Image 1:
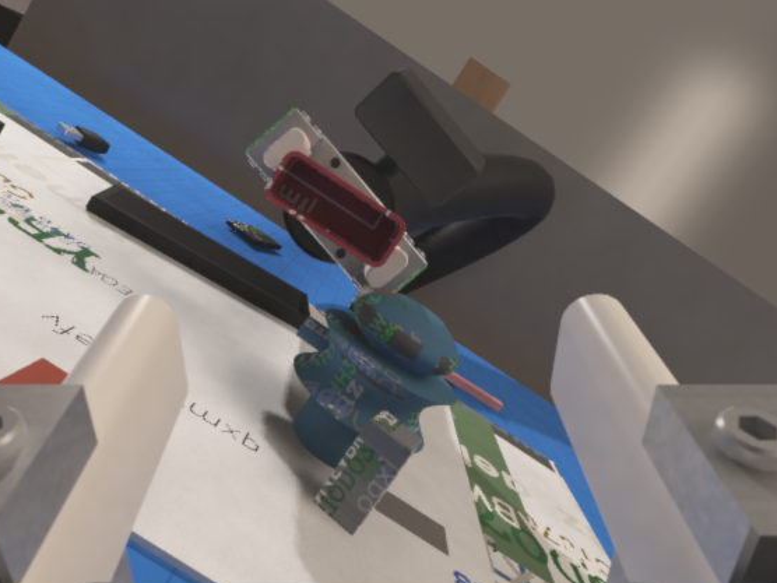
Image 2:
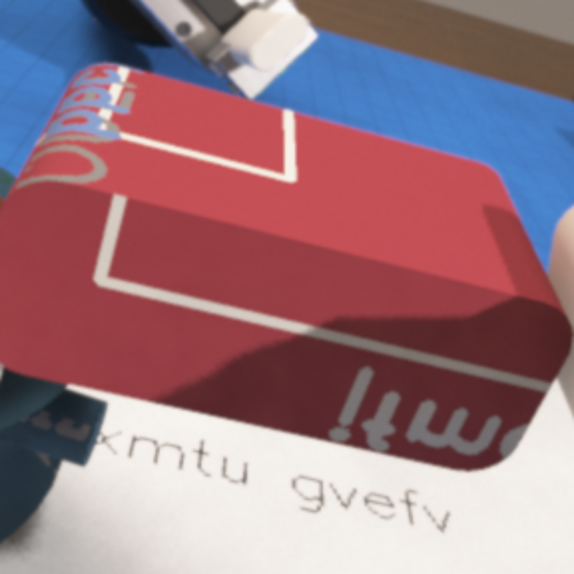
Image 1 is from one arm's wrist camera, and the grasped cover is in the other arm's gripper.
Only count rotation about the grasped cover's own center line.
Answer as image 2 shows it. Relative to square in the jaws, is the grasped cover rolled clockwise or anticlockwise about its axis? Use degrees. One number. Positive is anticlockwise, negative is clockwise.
-16
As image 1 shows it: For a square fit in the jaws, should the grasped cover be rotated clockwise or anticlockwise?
Clockwise
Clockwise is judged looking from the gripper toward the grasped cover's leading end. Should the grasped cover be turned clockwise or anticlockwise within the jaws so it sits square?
Anticlockwise
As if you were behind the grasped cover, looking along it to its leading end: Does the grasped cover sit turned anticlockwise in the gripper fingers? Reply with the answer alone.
No
